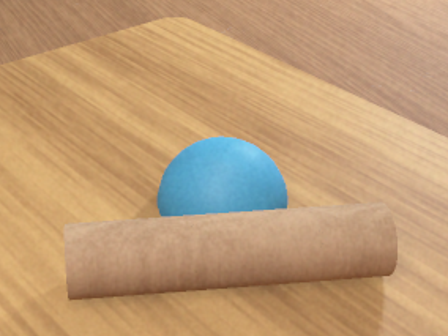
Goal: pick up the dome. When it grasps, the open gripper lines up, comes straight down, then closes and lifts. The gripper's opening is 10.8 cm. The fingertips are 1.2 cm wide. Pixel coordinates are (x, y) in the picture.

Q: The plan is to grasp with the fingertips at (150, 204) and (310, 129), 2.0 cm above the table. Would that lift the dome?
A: No.
